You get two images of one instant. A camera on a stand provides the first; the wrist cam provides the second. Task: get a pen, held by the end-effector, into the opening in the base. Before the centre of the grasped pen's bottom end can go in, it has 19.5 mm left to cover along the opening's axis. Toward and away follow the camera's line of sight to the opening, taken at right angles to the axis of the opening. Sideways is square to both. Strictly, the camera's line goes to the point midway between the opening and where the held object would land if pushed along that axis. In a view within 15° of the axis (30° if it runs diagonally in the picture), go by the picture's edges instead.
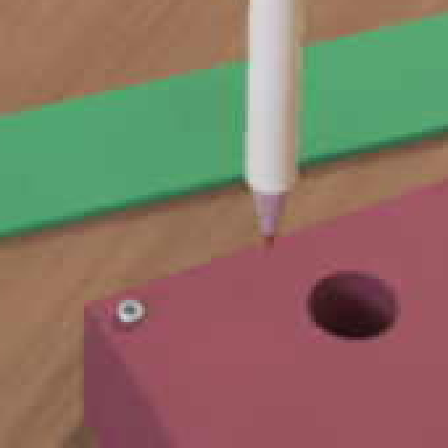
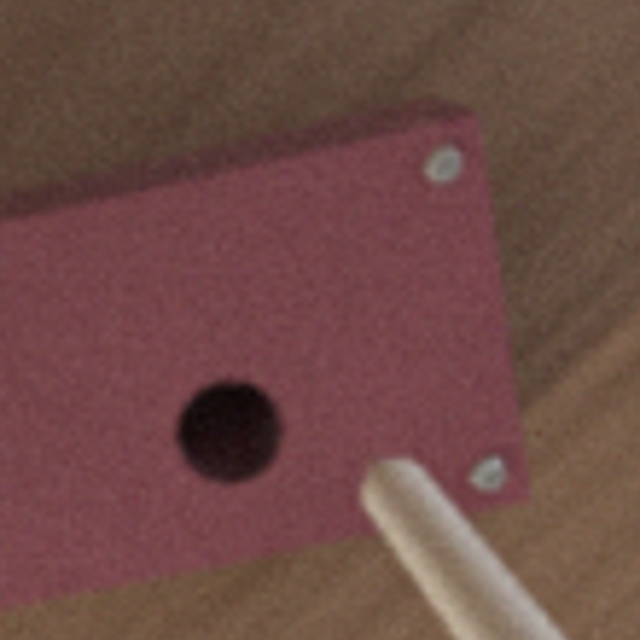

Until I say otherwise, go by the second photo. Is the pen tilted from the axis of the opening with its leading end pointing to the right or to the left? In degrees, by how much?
0.9 degrees left
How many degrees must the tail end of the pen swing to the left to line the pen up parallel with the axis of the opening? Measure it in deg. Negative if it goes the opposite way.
0.9
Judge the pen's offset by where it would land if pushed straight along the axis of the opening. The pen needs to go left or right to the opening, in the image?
Left
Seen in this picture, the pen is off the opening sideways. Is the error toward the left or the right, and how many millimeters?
Toward the right, 14.2 mm
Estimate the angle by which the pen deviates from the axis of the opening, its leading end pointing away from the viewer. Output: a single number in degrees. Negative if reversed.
-0.9
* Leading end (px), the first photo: (269, 247)
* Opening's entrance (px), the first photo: (353, 305)
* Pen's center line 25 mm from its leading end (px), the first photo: (272, 135)
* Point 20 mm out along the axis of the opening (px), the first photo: (360, 220)
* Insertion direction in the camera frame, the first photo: [0.03, 0.71, 0.70]
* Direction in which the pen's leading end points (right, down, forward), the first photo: [0.05, 0.71, 0.70]
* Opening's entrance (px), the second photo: (229, 432)
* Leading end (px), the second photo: (368, 455)
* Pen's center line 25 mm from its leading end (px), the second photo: (412, 512)
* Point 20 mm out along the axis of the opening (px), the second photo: (246, 471)
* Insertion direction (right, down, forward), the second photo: [0.04, -0.32, 0.95]
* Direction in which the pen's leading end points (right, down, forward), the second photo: [0.01, -0.32, 0.95]
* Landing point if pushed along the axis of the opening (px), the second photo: (343, 418)
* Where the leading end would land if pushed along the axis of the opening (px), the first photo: (263, 330)
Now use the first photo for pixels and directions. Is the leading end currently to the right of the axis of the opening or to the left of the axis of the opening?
Left
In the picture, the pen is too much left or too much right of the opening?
Too much left
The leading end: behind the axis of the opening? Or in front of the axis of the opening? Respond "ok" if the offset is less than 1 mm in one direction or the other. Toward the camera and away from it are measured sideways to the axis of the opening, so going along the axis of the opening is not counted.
In front
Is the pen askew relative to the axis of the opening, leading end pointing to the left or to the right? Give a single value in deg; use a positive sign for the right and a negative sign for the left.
1.3
